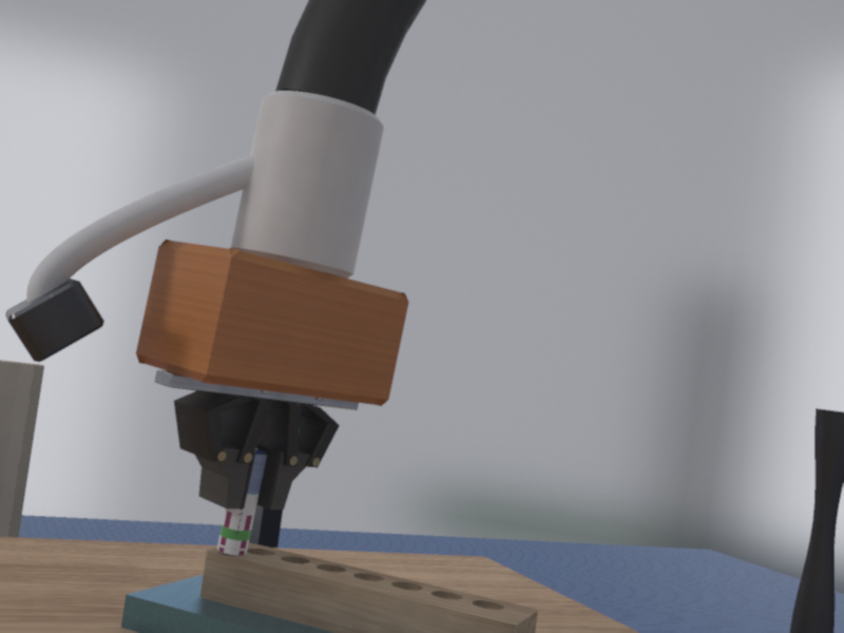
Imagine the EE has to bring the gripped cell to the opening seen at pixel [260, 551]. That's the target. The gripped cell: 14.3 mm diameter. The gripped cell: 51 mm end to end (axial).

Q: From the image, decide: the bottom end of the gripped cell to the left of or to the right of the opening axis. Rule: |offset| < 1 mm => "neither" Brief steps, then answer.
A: Tip at [231, 551], opening at [260, 551]
Gap along the axis ≈ 0.6 mm
Pushed straight in, it lands at [231, 552]
Its miss has a component of 28.7 px to the left
Scale that way ≈ 2.05 px/mm
Offset = 28.7 / 2.05 = 14.0 mm
Answer: left

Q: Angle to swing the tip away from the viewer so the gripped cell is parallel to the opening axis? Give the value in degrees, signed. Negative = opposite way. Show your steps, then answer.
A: If it were straight, the gripped cell would be seen about 78° from end-on
It's seen about 76° from end-on
Its tail end leans 78 - 76 = 2° toward the viewer, so its tip points away from the viewer
Answer: -2

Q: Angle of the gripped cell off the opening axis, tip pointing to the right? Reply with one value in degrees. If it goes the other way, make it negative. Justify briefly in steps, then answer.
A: Tip at [231, 551]
10 mm back along its center line: [235, 531]
If it were straight, that would be at [234, 531]
The difference has a component of 1.4 px to the right
At about 2.08 px/mm, that's 1.4 / 2.08 = 0.7 mm
Its tail end leans asin(0.7 / 10) = 4° that way, so its tip points to the left
Answer: -4
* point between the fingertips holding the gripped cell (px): [241, 503]
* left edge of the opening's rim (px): [245, 550]
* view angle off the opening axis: 78°
